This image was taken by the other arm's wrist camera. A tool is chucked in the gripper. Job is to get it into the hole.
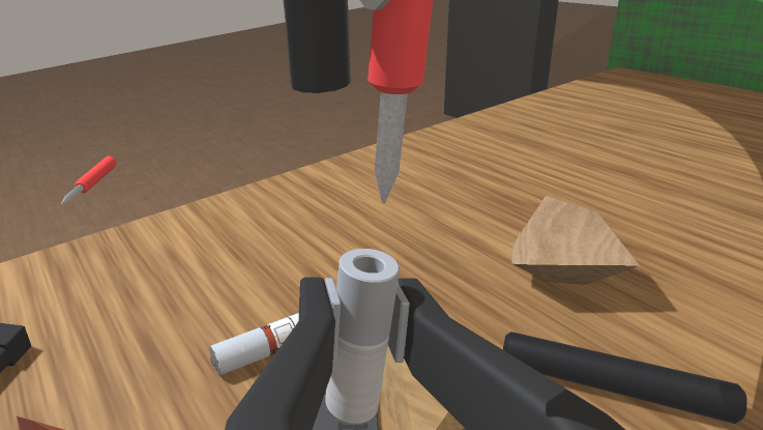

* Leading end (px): (383, 202)
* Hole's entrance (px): (369, 263)
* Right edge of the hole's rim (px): (384, 265)
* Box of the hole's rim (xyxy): [354, 255, 384, 272]
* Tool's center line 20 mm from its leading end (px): (391, 125)
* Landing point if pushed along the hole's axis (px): (375, 266)
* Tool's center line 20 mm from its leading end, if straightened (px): (393, 125)
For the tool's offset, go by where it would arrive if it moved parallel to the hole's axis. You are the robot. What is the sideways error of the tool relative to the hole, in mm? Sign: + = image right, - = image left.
+2 mm
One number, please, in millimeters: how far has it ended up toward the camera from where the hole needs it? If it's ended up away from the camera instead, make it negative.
+1 mm
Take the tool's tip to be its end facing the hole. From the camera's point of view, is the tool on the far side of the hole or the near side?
The near side
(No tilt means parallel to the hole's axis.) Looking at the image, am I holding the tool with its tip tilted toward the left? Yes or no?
No
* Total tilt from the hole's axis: 2°
